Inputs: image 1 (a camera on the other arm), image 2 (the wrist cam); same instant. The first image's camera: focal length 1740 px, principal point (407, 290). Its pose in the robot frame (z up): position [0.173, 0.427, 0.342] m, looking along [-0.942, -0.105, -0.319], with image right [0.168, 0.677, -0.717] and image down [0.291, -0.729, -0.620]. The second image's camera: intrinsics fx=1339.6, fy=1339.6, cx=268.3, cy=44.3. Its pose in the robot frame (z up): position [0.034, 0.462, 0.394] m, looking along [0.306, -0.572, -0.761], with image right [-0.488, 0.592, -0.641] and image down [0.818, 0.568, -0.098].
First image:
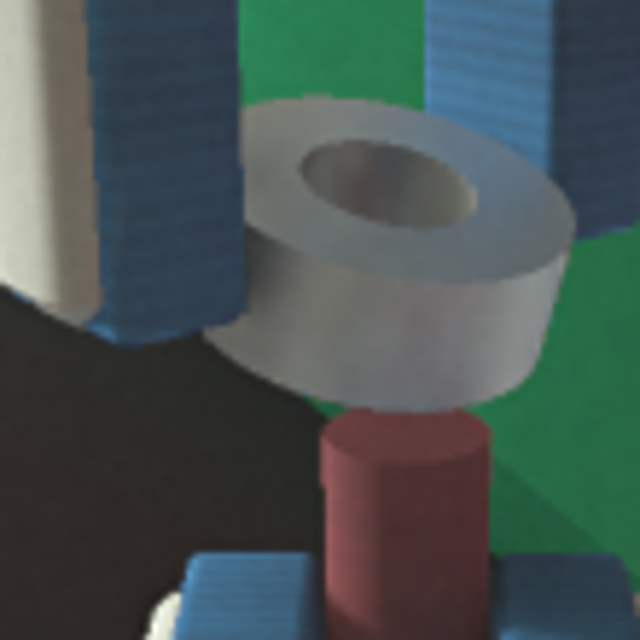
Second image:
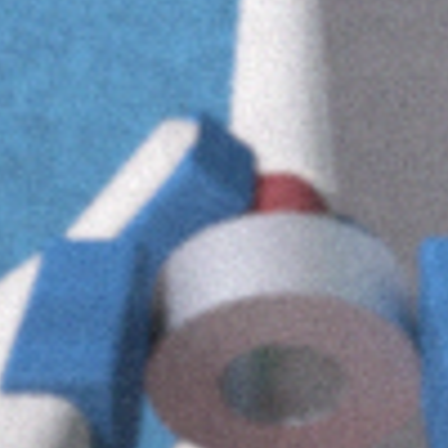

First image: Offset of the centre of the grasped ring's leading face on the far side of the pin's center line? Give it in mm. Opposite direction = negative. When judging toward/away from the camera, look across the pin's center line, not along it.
3.5
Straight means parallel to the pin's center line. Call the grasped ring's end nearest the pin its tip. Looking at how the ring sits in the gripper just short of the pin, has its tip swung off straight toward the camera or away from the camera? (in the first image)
Its tip has swung 13° away from the camera.
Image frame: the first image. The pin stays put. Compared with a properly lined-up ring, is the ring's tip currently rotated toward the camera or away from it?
The tip is rotated 13° away from the camera.
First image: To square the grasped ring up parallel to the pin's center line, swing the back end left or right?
Left
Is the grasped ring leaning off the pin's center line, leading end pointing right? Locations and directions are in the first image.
No
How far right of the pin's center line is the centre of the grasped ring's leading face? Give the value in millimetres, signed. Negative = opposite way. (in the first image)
-2.6
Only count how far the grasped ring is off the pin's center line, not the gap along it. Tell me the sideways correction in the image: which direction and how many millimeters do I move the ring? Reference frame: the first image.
Right, 2.6 mm
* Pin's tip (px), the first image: (407, 431)
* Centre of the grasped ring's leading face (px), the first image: (360, 308)
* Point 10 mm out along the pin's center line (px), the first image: (407, 254)
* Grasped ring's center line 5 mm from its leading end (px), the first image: (378, 230)
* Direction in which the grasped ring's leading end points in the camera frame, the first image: [-0.21, 0.85, 0.49]
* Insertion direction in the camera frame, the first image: [0.00, 0.96, 0.30]
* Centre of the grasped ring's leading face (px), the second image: (281, 303)
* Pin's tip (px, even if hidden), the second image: (279, 311)
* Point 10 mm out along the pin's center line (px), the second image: (279, 381)
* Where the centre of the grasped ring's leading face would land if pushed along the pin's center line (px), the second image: (281, 265)
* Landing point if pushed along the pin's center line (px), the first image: (361, 408)
